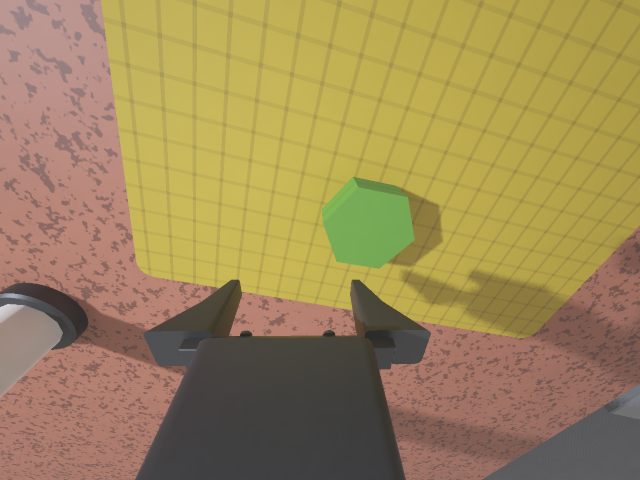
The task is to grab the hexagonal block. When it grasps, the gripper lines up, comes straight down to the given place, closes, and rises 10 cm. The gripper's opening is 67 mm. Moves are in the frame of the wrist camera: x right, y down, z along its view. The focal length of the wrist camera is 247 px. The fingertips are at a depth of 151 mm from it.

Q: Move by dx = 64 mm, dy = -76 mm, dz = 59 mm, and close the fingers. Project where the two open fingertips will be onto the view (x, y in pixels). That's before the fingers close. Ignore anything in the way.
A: (338, 183) and (417, 184)

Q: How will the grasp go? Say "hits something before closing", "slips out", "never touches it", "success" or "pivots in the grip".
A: slips out
